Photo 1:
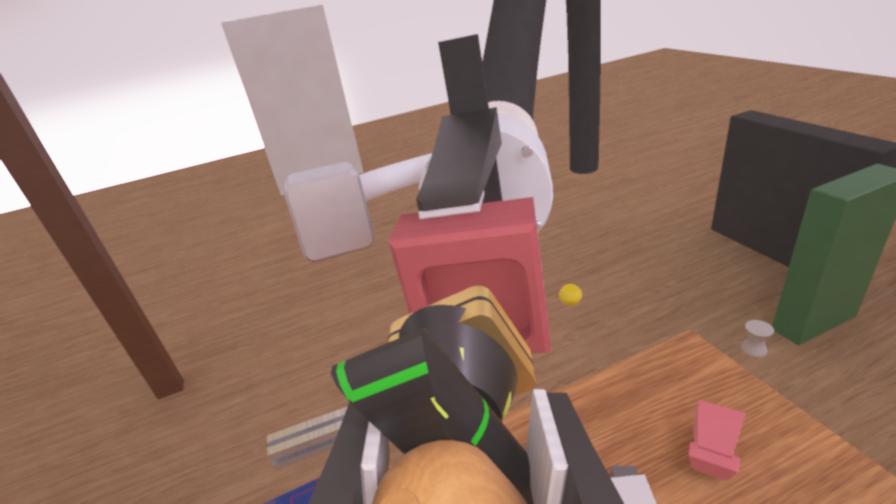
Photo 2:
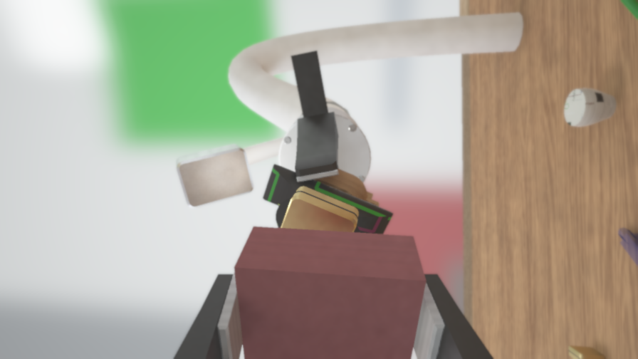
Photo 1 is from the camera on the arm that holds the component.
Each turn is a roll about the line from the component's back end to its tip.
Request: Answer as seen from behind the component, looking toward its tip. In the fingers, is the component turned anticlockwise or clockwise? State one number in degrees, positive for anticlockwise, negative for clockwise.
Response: +32

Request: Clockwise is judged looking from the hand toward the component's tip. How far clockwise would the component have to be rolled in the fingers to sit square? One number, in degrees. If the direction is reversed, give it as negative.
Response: +32

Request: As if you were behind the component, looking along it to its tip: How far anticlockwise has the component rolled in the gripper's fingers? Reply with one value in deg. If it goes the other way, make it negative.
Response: +32

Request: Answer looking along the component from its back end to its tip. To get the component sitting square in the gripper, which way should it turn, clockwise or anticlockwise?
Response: Clockwise
